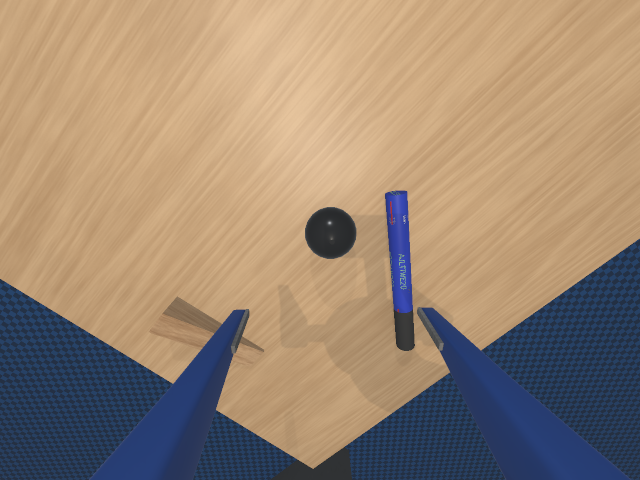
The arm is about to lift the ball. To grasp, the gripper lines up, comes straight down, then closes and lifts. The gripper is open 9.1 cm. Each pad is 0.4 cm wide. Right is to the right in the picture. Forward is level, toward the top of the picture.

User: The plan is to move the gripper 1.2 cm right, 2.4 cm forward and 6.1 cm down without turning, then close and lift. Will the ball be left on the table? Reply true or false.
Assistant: false
